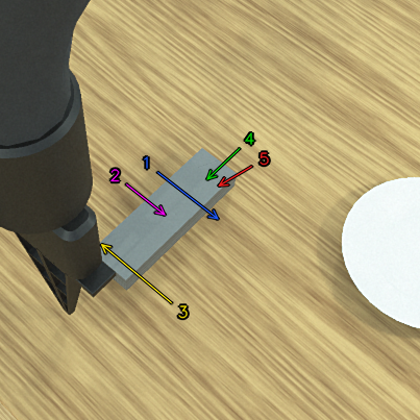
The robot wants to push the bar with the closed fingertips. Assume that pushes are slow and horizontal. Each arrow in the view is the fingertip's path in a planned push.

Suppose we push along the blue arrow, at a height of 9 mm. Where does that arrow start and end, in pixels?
From [157, 172] to [217, 218]

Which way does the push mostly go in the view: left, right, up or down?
right

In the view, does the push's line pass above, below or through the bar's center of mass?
Above it

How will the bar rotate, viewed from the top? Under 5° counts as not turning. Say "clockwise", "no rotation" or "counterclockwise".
clockwise
